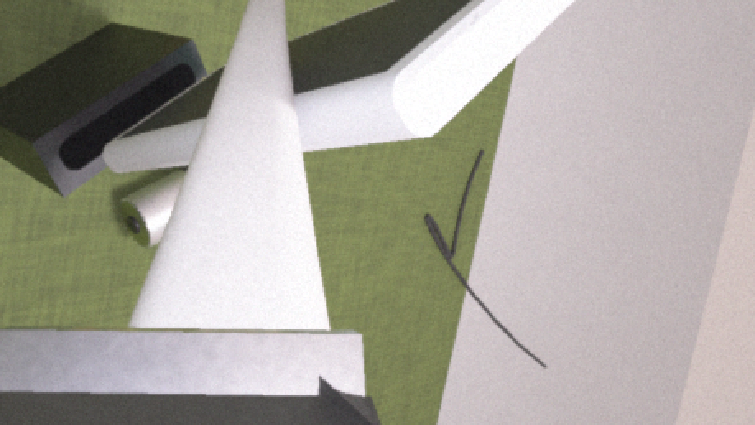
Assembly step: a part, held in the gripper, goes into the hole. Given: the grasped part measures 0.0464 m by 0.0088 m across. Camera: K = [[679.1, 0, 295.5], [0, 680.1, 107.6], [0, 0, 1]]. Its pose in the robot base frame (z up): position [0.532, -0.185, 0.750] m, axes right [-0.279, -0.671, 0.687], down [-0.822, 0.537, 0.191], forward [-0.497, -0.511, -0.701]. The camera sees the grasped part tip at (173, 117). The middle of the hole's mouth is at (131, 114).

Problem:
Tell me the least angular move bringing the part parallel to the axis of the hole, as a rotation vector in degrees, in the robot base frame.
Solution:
[1, -22, 0]
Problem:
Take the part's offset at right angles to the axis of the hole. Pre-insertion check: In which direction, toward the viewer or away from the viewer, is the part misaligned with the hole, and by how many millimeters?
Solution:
Away from the viewer, 4.7 mm
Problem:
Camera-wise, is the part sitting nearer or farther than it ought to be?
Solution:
farther
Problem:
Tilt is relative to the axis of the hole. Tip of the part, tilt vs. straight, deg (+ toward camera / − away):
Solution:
-17.6°
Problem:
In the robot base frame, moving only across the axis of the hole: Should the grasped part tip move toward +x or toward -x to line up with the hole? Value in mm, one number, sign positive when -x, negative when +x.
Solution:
-1.5
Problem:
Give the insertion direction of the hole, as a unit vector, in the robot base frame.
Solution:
[0.00, 0.00, -1.00]
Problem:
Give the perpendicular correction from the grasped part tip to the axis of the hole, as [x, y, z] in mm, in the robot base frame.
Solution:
[1.5, 5.5, 0.0]
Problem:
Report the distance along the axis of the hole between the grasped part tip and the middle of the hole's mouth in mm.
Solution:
12.9 mm
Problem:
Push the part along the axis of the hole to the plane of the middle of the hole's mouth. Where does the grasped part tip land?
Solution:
(148, 108)
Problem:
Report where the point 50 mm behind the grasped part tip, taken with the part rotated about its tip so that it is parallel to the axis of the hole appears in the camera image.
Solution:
(294, 160)
